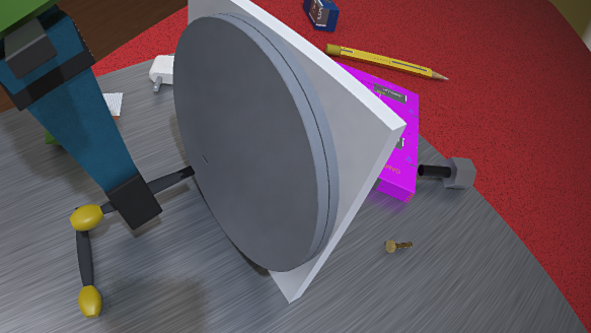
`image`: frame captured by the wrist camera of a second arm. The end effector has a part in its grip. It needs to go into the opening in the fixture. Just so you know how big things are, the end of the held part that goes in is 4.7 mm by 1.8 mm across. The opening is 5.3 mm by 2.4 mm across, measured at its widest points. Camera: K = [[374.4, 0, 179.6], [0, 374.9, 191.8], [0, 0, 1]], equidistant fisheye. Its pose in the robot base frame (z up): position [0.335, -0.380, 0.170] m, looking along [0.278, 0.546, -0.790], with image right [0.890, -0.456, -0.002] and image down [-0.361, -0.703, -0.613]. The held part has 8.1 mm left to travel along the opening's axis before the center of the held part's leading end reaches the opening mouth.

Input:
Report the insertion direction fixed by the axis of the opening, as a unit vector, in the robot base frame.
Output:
[1.00, -0.02, 0.00]
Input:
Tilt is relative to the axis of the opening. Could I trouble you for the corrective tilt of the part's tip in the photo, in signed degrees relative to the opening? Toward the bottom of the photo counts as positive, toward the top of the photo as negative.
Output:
+4°
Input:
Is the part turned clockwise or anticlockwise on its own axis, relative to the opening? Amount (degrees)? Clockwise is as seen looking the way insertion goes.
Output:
Hard to tell from this view: probably between 54° clockwise and 4° clockwise. I'd look again from closer, or from another side.
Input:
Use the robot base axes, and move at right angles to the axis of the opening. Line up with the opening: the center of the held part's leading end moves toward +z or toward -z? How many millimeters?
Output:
+z, 1 mm
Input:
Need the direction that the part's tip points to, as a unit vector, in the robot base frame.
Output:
[1.00, 0.02, 0.05]
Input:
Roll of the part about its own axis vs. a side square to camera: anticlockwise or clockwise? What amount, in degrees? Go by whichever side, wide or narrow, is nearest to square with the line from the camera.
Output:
Can't tell exactly from this view: somewhere between 11° anticlockwise and 61° anticlockwise. A closer look or another angle would help.
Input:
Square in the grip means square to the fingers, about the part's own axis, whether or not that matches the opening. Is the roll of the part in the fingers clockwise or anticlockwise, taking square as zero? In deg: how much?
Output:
Unclear from this view: somewhere between 51° clockwise and 1° clockwise. I'd look again from closer, or from another side.
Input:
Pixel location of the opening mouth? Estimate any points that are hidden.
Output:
(204, 159)
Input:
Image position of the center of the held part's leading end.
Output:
(192, 169)
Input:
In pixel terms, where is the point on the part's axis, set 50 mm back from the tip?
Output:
(99, 211)
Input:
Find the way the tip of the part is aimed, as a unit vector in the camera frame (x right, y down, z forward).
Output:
[0.88, -0.40, 0.25]
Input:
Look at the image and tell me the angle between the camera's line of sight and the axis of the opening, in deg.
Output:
69°
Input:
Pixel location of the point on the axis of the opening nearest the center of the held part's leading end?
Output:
(190, 165)
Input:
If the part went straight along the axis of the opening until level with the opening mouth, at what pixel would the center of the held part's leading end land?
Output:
(207, 164)
